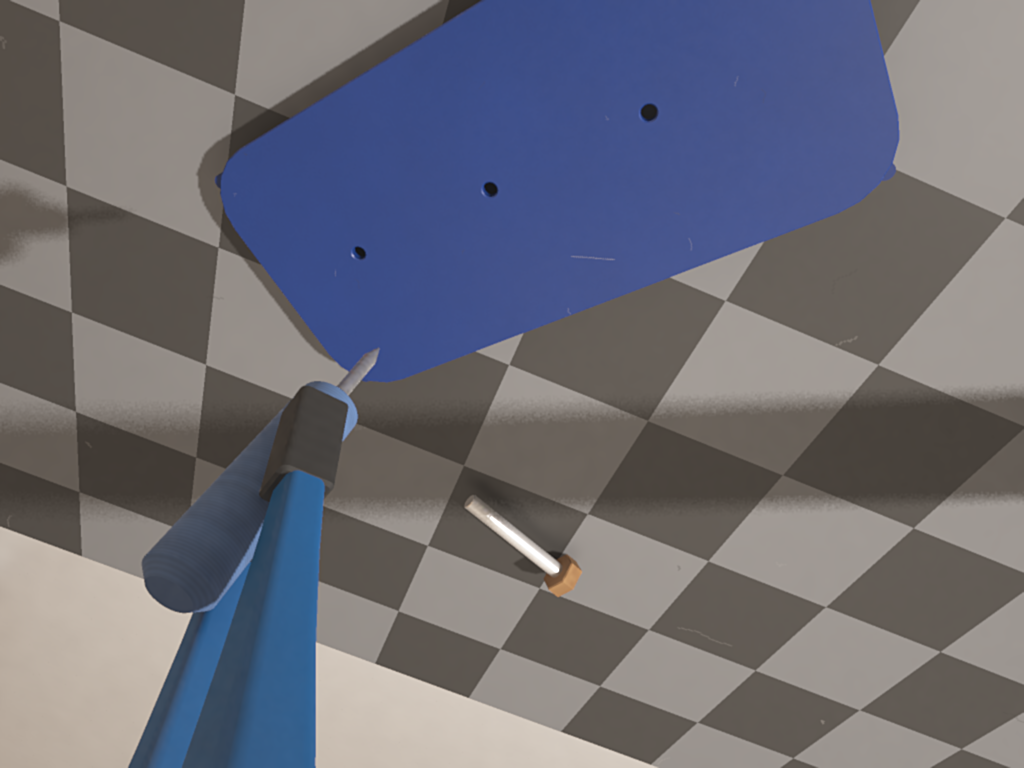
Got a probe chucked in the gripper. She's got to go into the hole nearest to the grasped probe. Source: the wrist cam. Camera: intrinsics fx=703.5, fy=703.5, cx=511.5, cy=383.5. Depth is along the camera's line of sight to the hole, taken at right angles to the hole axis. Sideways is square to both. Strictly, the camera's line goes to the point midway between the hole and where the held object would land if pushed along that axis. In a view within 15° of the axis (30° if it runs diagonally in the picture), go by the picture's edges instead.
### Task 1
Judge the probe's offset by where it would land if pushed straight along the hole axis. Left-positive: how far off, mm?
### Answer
4 mm
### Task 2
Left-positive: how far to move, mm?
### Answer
-4 mm
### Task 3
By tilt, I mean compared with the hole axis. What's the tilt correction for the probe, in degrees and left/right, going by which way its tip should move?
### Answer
6° left
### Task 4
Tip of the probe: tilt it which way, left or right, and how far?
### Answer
6° to the left
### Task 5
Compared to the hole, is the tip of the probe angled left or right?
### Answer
Right.
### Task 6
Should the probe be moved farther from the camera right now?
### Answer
No
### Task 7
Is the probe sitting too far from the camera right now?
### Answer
Yes
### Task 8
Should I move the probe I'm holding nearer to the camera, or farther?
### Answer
I should move it nearer.
